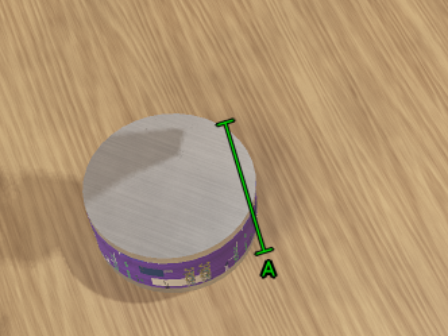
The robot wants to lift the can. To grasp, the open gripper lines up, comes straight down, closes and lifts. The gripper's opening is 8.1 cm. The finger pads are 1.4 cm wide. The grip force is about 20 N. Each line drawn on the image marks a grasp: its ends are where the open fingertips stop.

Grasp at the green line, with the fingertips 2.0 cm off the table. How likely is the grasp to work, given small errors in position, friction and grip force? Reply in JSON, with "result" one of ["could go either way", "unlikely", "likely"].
{"result": "unlikely"}
